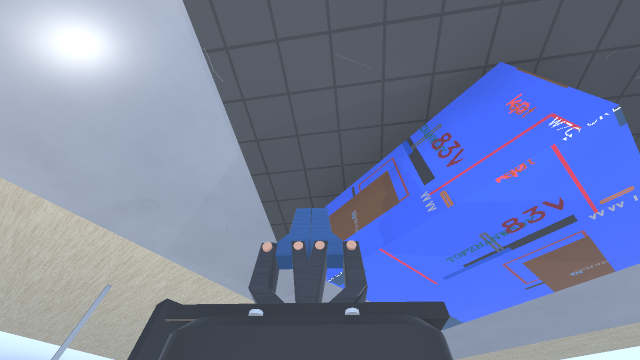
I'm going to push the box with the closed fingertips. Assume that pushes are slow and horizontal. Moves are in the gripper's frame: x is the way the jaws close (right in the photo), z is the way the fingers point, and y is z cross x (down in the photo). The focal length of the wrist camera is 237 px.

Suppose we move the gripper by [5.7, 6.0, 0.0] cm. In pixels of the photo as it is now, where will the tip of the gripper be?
[394, 270]

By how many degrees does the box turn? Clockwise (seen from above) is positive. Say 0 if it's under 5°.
-18
